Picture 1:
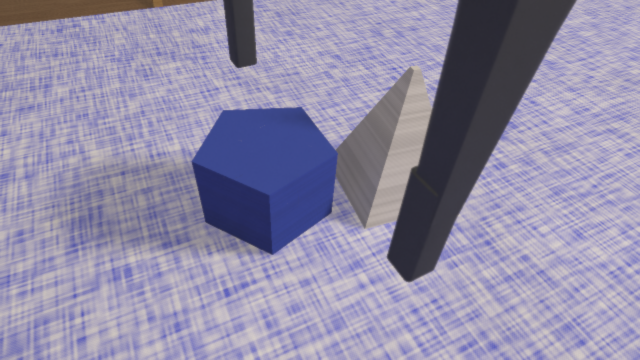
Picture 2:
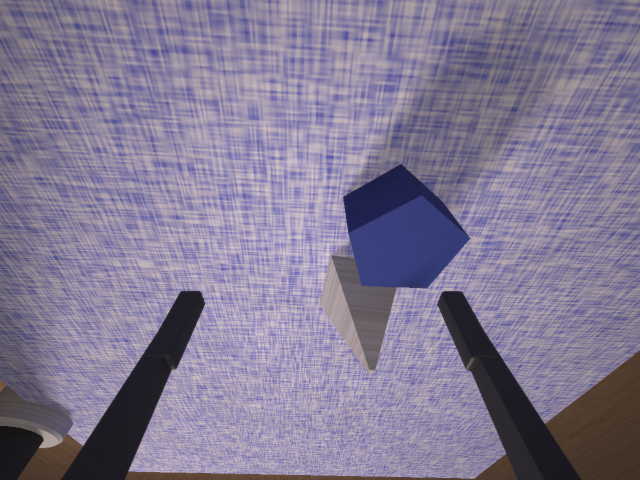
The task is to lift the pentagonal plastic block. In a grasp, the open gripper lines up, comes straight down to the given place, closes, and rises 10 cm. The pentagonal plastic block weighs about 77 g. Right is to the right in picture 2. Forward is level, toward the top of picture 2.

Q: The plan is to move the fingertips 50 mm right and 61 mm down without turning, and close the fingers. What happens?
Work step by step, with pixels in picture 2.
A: Open fingertips: [328, 216] and [490, 216]
Their height above the table: 10 mm
Way in: clear.
The fingers overlap it by 27 mm from their tips.
Width at the pads: 56 mm
Once gripped, the pads press on it about 5° from head-on.
Weight: about 77 g
Center of mass: [396, 230], 5 mm horizontally from the middle of where it's gripped
The pads can hold that.
Answer: It's held firmly, and lifts cleanly.

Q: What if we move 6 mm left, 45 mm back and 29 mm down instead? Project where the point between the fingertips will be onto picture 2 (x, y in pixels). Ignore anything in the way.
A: [311, 312]

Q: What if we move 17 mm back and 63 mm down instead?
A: [321, 238]
